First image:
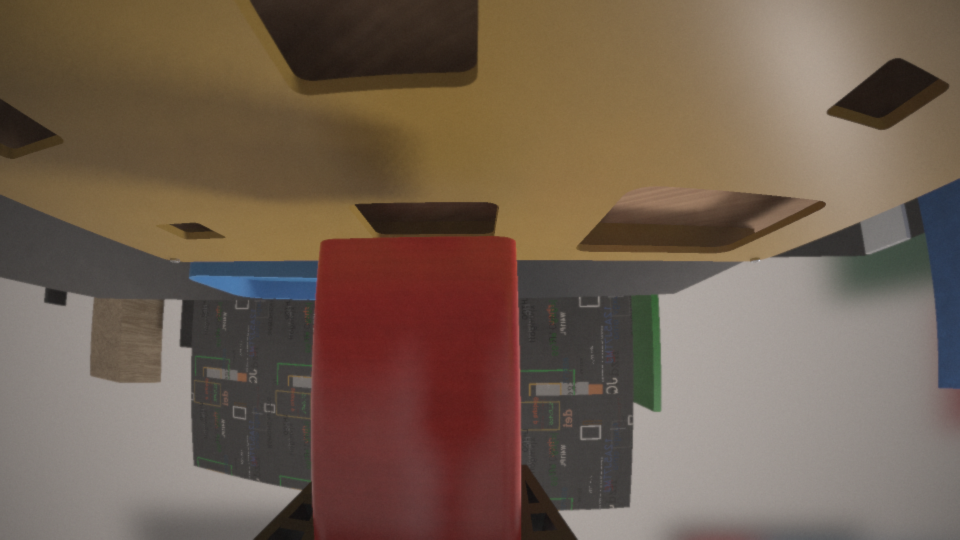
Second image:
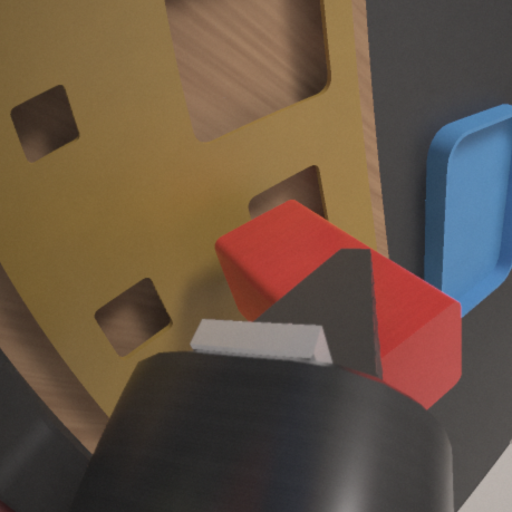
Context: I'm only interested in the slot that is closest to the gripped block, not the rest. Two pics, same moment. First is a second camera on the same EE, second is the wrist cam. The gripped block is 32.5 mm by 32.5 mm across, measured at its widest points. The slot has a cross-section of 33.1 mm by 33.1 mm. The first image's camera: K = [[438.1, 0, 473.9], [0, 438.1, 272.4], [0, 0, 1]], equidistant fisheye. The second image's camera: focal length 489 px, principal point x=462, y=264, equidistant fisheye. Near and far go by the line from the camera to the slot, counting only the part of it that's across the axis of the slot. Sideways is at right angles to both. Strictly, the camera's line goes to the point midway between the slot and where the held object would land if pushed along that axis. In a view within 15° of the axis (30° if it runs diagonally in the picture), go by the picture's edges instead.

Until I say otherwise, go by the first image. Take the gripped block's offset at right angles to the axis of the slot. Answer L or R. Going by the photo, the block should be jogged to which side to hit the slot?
R
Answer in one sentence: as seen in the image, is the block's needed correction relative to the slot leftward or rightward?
Its needed correction is rightward.
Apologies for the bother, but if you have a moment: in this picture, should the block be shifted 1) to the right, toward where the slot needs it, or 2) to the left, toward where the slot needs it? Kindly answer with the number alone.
1
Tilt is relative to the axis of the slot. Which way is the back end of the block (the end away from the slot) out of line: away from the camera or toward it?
Toward it
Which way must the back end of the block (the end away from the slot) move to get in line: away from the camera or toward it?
Away from the camera
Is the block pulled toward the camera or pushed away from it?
pulled
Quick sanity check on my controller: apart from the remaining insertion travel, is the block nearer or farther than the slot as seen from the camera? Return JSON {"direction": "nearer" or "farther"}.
{"direction": "nearer"}
